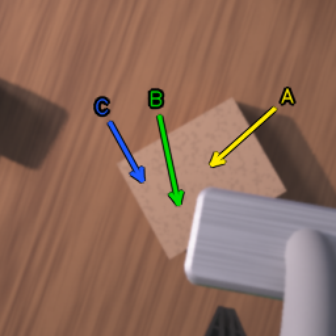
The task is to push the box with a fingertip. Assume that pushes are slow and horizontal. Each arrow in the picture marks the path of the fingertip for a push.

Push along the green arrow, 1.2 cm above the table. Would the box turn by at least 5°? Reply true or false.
true
